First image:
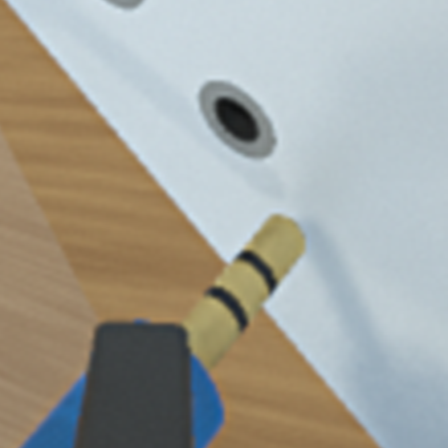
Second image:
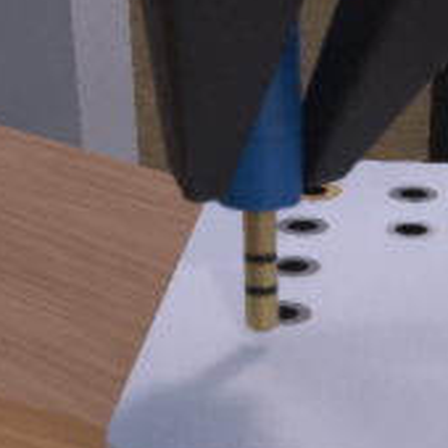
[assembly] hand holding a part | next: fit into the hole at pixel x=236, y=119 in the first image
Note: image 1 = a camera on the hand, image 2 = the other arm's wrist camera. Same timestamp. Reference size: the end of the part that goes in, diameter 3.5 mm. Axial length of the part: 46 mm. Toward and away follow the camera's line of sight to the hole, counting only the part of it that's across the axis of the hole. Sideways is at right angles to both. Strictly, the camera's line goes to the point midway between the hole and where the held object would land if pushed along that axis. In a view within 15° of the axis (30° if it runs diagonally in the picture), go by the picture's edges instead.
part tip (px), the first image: [290, 229]
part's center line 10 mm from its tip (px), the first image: [207, 332]
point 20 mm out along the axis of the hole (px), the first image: [67, 333]
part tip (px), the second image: [262, 328]
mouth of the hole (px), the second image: [281, 313]
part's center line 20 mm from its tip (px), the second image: [258, 140]
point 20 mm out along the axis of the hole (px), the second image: [280, 137]
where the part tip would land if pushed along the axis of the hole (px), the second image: [262, 342]
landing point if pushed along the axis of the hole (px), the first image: [303, 212]
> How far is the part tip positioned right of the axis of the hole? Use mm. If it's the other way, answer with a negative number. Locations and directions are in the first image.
7.6
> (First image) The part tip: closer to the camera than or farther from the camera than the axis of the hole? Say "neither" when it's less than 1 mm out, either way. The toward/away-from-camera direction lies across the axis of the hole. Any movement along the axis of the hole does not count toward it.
farther
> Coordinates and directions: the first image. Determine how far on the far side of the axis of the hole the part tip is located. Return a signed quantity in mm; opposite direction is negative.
3.0
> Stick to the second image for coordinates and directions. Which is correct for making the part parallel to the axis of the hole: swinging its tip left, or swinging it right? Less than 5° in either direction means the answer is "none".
none
